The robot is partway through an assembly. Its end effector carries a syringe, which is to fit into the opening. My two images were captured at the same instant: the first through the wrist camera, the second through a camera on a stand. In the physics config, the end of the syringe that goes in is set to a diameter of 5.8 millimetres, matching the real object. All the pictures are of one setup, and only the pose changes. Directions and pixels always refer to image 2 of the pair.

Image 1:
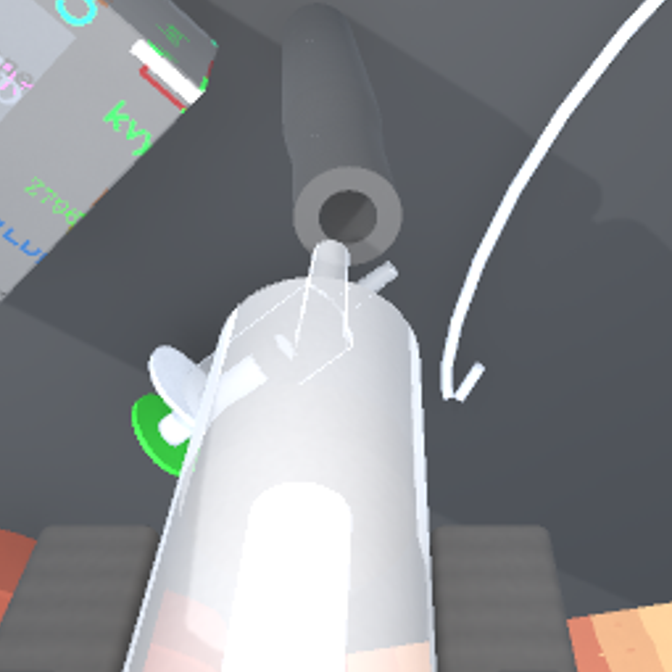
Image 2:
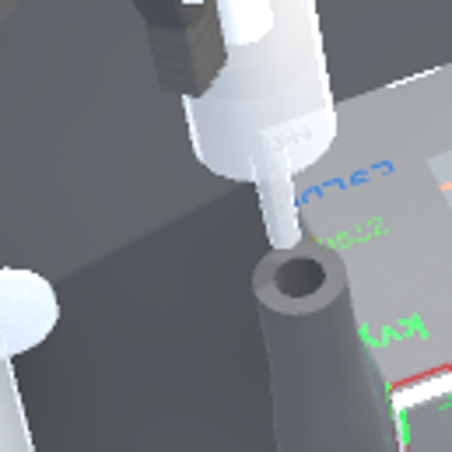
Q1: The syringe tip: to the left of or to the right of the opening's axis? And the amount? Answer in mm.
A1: 1 mm left
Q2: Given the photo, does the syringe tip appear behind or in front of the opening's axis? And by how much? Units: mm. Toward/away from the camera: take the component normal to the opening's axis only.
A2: 4 mm behind
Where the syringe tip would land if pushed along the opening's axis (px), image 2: (288, 259)

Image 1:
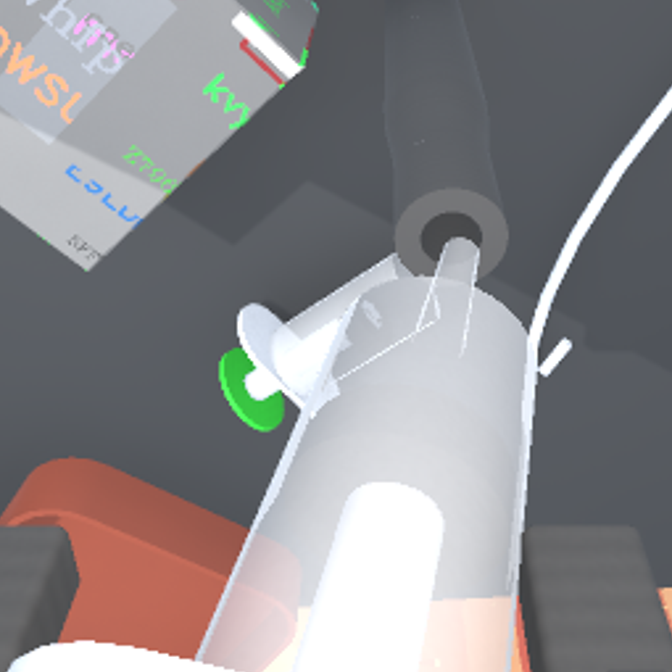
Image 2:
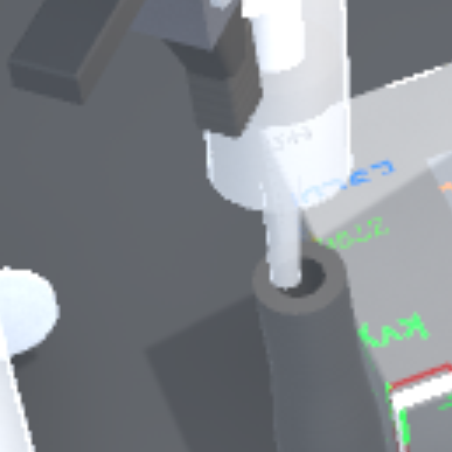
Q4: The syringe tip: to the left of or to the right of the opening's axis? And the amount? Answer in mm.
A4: 2 mm left
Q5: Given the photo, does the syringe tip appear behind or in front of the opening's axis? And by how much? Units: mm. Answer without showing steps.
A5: 0 mm
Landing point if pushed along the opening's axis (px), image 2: (286, 280)

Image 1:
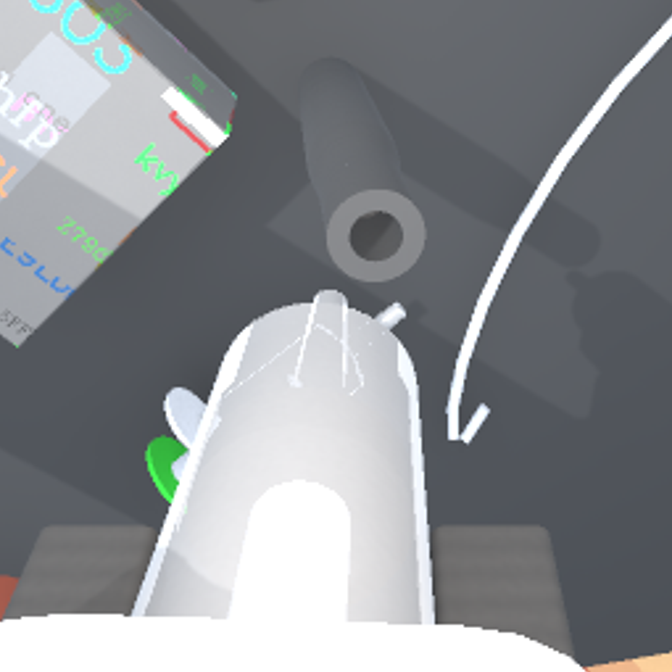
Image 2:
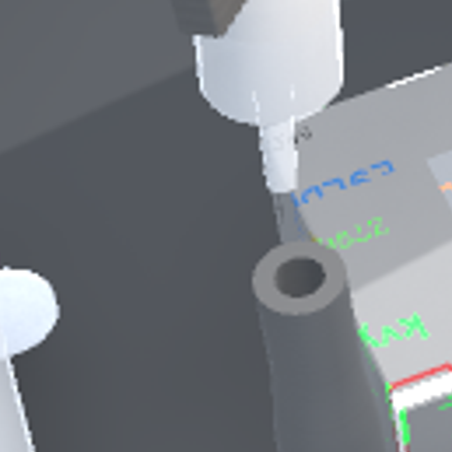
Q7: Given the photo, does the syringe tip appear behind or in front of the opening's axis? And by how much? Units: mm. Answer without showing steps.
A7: 9 mm behind
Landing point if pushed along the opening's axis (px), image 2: (291, 233)

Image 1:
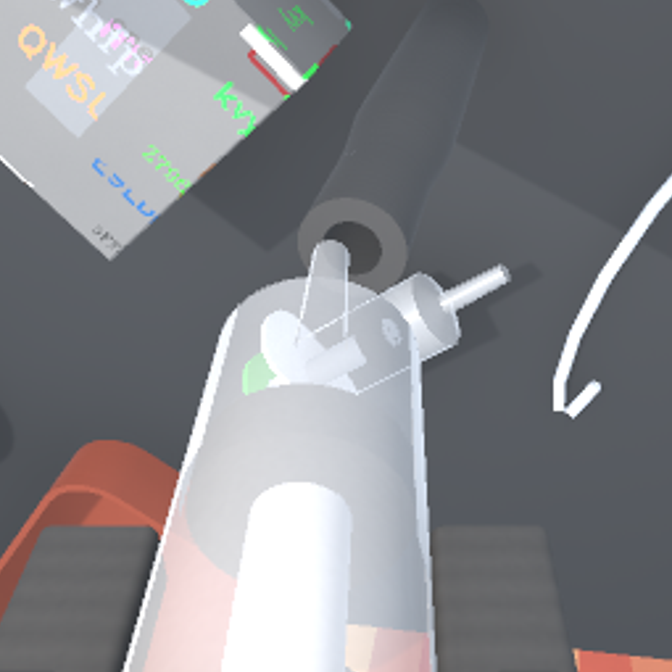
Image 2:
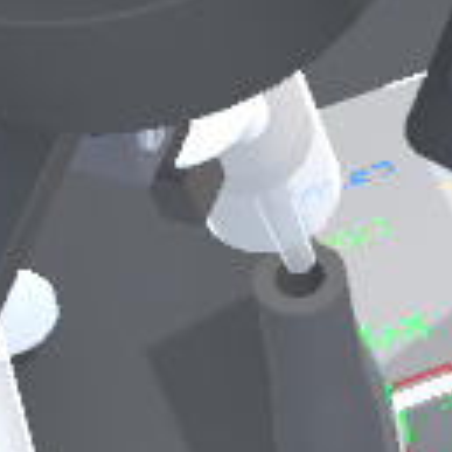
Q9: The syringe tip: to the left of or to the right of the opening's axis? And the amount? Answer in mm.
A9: 1 mm right
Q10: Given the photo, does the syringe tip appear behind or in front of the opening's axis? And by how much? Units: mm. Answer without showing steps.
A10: 3 mm behind
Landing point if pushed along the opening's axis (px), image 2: (300, 262)
